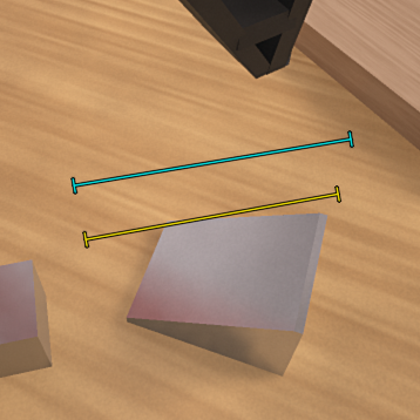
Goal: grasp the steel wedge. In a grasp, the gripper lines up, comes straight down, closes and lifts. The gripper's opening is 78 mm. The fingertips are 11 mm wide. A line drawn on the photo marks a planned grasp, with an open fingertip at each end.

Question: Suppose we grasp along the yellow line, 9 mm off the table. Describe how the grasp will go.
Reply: It slips out of the fingers as they lift.
